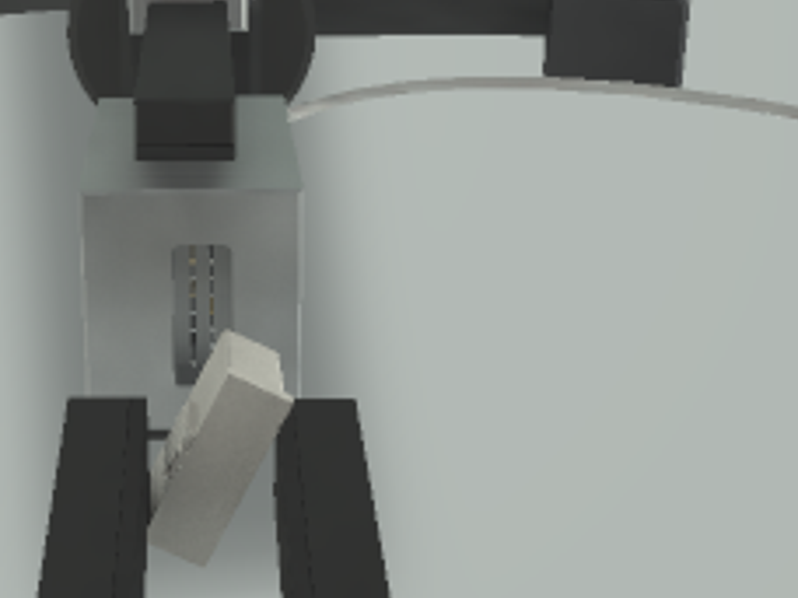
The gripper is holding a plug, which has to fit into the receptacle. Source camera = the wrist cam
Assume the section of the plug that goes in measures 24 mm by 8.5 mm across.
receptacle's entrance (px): (202, 317)
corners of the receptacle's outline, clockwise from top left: (171, 245), (231, 245), (232, 386), (174, 386)
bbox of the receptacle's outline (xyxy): [171, 245, 232, 386]
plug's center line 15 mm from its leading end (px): (216, 467)
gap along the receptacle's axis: 24.7 mm
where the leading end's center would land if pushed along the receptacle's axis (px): (212, 325)
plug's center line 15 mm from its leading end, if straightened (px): (215, 478)
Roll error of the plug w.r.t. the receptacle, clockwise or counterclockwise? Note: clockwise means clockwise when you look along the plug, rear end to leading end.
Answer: clockwise
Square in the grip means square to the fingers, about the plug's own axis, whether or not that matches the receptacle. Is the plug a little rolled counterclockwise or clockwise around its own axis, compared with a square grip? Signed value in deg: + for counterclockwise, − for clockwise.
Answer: -26
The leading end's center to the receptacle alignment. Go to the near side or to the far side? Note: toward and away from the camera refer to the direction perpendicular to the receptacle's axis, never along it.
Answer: near side
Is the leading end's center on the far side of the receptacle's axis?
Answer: yes
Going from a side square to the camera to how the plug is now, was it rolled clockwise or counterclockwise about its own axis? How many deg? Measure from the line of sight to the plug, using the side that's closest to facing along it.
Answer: clockwise, 28°
